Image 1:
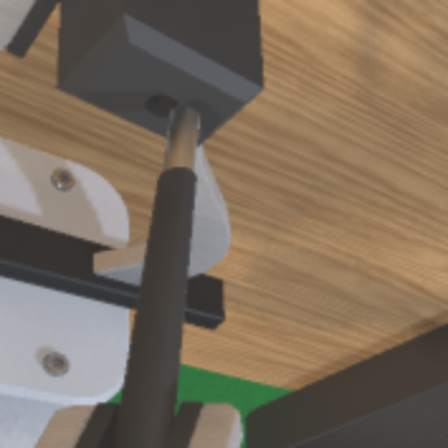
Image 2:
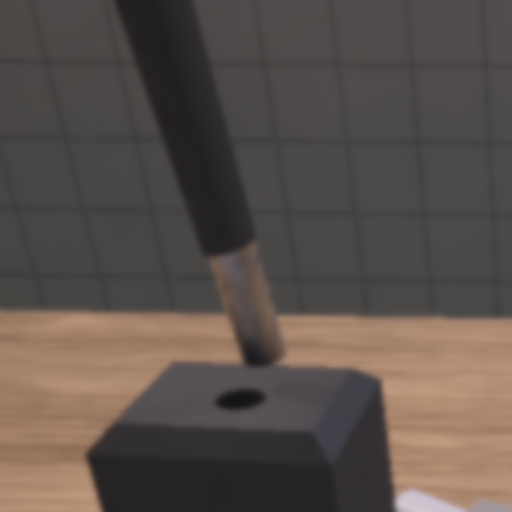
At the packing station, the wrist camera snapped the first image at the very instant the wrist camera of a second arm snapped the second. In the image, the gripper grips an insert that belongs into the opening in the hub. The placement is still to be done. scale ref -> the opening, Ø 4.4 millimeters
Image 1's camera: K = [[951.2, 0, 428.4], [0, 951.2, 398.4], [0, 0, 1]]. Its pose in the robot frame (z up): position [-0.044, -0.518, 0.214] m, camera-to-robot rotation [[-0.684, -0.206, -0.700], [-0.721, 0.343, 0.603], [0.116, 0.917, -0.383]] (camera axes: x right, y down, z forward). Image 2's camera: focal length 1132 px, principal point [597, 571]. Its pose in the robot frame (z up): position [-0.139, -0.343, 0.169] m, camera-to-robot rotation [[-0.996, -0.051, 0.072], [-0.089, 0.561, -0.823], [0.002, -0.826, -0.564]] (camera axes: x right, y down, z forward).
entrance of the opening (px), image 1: [162, 106]
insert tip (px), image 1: [185, 115]
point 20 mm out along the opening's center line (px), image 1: [163, 233]
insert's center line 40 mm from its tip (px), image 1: [149, 389]
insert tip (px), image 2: [265, 357]
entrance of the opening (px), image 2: [240, 399]
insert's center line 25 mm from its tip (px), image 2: [170, 53]
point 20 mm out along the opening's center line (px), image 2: [195, 163]
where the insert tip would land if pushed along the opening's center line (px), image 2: [269, 385]
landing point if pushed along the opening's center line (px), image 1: [185, 99]

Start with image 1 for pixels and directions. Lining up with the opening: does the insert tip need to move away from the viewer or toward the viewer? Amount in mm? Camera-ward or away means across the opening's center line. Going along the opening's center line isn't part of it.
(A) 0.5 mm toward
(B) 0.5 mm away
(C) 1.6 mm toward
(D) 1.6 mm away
D

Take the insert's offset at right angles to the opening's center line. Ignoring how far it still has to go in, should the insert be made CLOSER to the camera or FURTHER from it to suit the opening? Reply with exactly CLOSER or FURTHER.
FURTHER

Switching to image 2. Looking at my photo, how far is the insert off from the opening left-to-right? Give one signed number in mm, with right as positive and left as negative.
+2.7 mm

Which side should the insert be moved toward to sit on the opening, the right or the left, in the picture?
left

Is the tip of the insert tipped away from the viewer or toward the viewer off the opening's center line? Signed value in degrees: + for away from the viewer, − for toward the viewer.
0
